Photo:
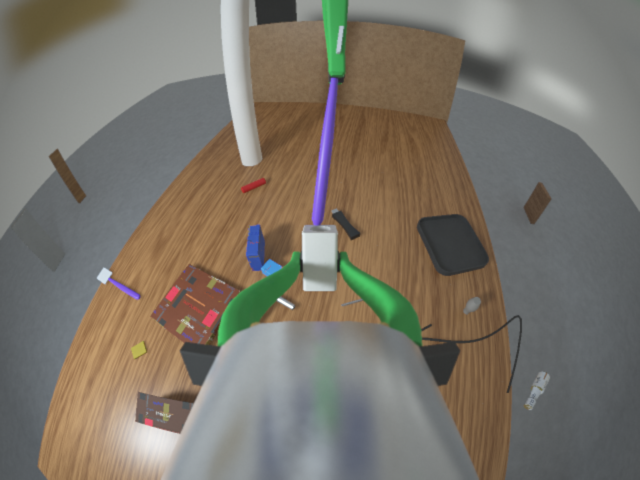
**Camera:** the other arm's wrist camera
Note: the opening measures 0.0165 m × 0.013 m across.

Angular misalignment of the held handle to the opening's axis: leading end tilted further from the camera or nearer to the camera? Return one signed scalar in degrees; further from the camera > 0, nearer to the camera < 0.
+2
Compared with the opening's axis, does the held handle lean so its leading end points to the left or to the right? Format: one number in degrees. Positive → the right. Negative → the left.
-7
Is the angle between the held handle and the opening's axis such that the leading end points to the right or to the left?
Left
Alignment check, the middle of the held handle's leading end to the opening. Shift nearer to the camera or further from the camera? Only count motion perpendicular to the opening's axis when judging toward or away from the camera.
Nearer
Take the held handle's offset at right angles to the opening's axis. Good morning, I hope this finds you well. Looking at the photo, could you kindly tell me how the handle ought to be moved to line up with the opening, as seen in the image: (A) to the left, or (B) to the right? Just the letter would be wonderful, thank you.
B
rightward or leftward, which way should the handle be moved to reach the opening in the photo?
rightward
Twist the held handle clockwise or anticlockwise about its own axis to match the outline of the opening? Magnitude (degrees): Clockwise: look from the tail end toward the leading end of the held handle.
Unclear from this view: somewhere between 16 degrees clockwise and 14 degrees anticlockwise. A closer look or another angle would help.
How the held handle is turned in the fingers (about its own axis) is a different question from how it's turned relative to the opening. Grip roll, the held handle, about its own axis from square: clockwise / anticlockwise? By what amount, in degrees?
Can't tell exactly from this view: somewhere between 8 degrees clockwise and 21 degrees anticlockwise. A closer look or another angle would help.
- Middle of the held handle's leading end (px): (317, 224)
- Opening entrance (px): (320, 228)
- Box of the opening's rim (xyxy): [310, 226, 330, 231]
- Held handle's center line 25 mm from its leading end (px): (321, 188)
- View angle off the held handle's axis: 76 degrees
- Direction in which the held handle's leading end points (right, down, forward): [-0.12, 0.95, 0.29]
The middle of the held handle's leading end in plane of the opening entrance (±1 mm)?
Yes
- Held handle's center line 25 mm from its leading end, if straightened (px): (317, 188)
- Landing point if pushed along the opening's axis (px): (317, 224)
